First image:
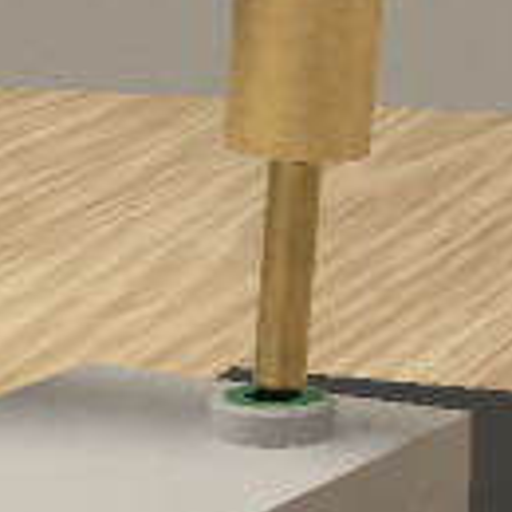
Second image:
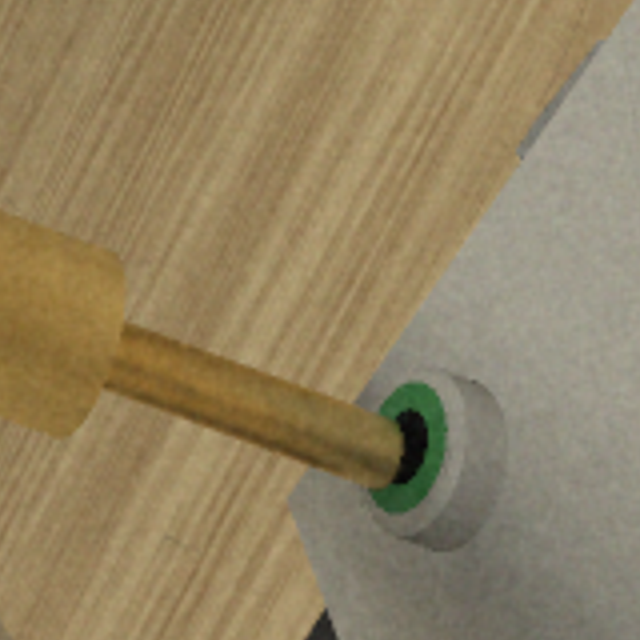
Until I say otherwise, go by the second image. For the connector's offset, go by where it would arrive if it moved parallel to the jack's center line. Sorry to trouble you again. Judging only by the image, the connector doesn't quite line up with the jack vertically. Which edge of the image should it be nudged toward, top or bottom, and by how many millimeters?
Top, 0.8 mm
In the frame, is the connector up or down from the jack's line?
It's down from the line in the frame.
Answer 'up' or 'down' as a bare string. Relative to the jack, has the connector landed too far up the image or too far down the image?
down
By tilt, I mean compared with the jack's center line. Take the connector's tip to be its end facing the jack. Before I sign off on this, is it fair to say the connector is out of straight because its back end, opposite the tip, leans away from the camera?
Yes
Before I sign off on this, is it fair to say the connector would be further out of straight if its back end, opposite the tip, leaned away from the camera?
Yes
